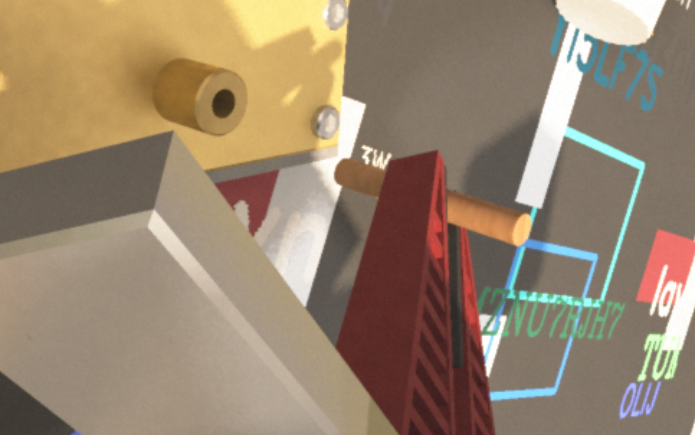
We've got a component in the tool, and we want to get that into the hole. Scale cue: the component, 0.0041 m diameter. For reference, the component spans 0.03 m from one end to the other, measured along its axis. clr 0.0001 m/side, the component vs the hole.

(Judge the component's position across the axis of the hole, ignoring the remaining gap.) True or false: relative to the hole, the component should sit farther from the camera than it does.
False
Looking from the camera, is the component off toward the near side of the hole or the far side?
Far side
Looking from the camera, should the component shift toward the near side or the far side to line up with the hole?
Near side
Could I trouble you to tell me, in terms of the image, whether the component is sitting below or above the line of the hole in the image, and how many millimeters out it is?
Below, 4.1 mm
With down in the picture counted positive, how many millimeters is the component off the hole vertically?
4.1 mm
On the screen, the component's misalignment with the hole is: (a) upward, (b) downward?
(b) downward
